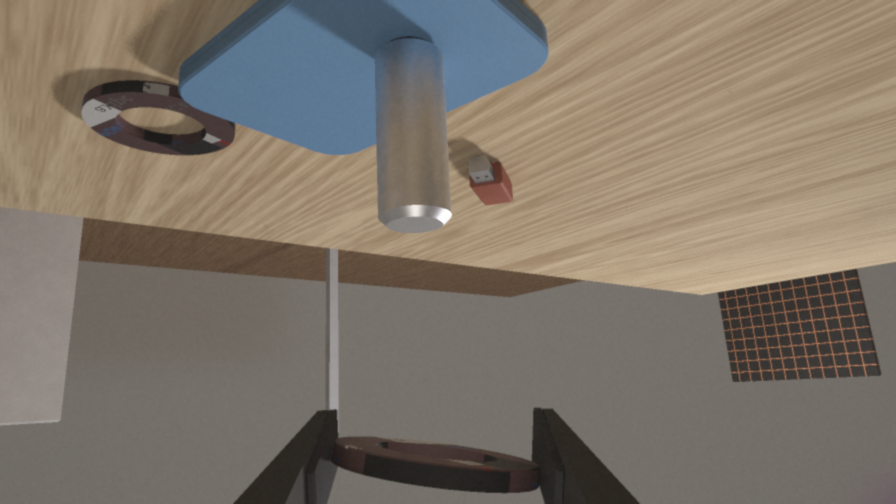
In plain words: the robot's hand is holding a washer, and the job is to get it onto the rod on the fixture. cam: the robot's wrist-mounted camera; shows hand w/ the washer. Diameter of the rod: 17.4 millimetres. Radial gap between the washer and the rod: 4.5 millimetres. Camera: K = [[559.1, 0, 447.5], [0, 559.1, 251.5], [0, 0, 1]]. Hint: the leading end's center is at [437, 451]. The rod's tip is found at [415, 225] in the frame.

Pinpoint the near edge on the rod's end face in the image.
[414, 216]
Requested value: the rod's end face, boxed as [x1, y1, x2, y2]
[386, 216, 443, 233]
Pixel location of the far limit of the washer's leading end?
[435, 442]
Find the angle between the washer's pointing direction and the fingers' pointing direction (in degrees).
64.8
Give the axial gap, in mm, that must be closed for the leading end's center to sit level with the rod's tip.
51 mm
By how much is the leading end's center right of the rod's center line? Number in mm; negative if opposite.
3
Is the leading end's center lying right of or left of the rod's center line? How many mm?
3 mm right
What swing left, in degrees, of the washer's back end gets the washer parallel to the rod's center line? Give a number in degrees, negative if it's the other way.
-9.8
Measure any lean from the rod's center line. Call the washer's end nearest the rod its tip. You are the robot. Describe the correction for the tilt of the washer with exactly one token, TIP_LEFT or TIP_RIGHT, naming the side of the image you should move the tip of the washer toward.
TIP_LEFT
